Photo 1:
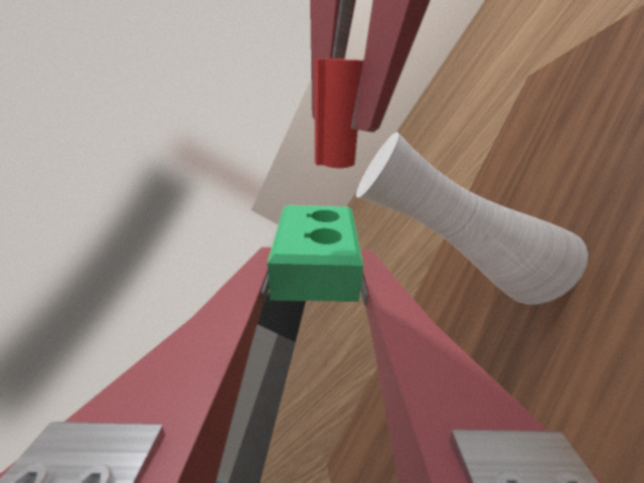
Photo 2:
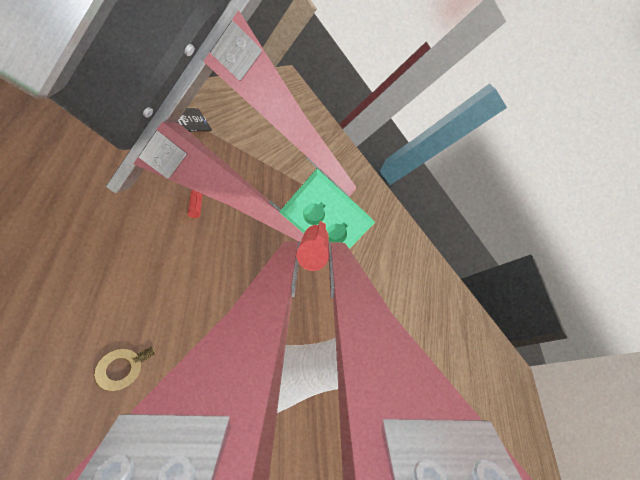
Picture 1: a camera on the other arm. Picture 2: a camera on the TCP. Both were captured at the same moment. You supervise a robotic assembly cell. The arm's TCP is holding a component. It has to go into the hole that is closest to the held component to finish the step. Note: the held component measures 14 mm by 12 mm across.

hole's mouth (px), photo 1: x=325, y=235
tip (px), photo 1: x=337, y=162
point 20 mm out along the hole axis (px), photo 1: x=327, y=185
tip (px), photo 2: x=316, y=237
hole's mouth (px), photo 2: x=313, y=214
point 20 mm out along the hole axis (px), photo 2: x=313, y=222
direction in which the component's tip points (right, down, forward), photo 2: [0.03, -0.24, 0.97]
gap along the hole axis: 27 mm
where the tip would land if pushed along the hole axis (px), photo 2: x=316, y=224
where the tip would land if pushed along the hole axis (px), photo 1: x=333, y=229
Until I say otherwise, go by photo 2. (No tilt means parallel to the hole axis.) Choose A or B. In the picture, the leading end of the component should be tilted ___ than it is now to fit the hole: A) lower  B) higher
B
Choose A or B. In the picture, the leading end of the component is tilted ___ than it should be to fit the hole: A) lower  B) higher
A
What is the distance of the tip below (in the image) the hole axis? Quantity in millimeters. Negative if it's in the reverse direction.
6
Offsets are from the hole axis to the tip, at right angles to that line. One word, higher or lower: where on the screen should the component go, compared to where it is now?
higher
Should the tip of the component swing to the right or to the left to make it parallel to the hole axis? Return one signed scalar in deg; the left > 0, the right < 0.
2.1
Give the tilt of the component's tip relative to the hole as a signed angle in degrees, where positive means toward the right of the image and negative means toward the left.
+2.1°
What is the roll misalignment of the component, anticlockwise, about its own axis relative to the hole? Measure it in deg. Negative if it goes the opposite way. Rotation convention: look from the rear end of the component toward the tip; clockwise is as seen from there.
17.4
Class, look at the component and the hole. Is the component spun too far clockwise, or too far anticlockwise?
anticlockwise
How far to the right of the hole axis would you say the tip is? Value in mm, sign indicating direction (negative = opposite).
1
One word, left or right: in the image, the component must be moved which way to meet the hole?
left
